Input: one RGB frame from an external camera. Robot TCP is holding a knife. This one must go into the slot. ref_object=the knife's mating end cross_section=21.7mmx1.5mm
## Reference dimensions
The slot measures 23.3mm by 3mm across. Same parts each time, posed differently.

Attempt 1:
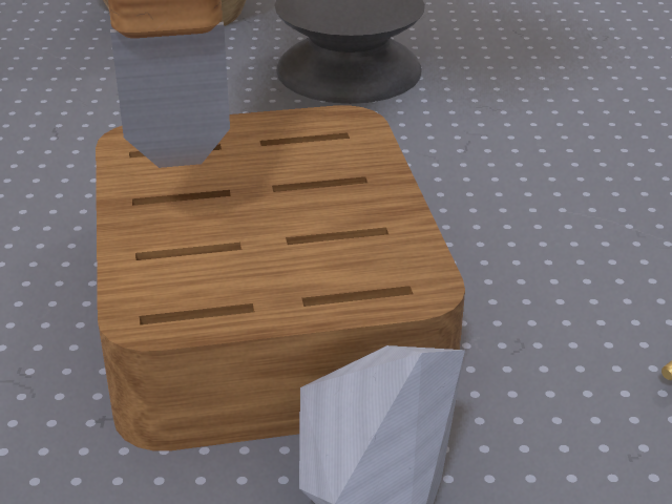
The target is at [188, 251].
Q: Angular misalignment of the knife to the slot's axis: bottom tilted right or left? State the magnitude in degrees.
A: 0°

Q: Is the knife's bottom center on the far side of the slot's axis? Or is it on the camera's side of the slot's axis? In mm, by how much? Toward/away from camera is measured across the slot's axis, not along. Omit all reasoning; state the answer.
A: far side, 0.5 mm

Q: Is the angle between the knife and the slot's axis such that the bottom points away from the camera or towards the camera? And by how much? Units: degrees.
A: 0°

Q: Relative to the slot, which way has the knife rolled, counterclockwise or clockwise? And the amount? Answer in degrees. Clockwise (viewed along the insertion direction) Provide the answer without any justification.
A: 0°

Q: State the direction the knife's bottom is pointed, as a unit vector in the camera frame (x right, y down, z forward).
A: [0.00, 0.82, 0.57]

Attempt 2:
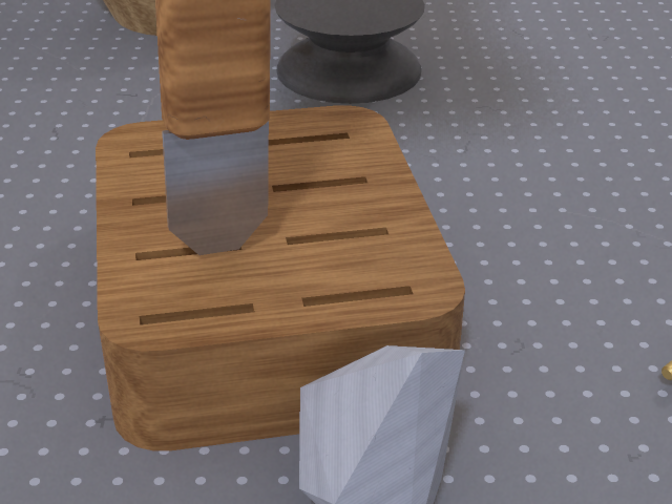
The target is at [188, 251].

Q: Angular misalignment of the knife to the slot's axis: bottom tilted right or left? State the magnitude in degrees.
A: left, 2°

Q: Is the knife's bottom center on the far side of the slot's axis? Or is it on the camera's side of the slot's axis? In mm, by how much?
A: camera's side, 3.4 mm

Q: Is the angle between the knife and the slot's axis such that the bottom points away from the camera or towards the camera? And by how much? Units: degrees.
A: 0°

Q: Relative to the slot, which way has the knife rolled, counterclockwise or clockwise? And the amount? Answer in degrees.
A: counterclockwise, 9°

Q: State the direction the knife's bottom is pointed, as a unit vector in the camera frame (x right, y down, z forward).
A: [-0.04, 0.82, 0.57]

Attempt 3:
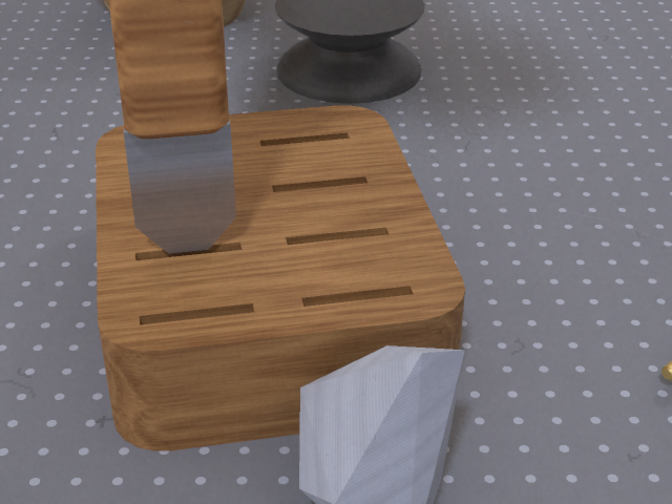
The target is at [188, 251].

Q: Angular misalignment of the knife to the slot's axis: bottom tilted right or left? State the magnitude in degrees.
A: 0°

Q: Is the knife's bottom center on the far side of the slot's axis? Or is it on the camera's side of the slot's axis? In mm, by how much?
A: 0.0 mm

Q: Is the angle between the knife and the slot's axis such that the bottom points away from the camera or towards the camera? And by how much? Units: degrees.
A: 0°

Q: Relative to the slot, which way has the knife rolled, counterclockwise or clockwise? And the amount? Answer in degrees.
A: 0°

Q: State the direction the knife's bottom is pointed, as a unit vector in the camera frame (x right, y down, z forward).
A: [0.00, 0.82, 0.57]

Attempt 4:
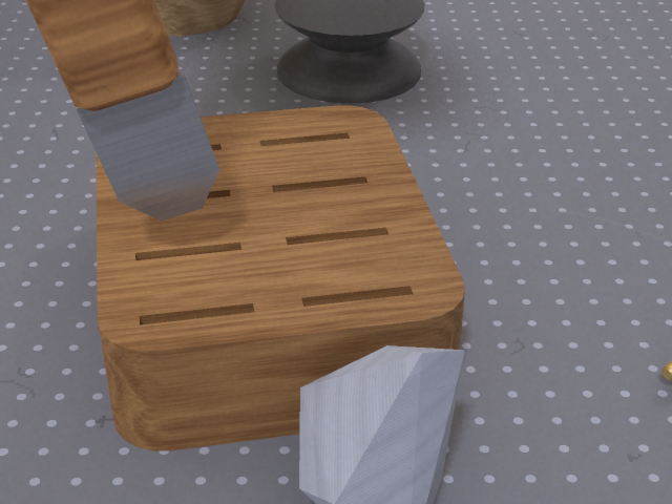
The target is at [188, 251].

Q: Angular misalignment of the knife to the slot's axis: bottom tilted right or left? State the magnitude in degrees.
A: right, 14°

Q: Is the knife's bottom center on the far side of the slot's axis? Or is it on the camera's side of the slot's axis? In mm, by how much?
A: camera's side, 4.9 mm

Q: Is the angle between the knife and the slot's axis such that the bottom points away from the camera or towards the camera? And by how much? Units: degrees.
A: away, 2°

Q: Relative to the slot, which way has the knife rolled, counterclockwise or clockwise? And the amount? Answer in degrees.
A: 0°

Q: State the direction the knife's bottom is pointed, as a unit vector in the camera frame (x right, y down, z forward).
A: [0.24, 0.75, 0.62]

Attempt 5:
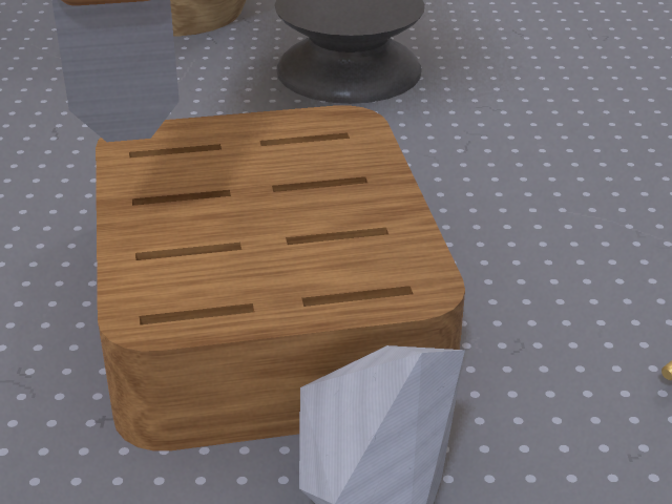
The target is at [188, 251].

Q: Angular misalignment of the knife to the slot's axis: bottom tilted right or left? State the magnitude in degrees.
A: 0°

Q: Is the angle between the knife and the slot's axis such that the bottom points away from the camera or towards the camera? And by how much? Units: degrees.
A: 0°

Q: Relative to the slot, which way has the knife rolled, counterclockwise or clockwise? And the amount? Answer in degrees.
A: 0°

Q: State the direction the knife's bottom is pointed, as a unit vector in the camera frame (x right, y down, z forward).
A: [0.00, 0.82, 0.57]
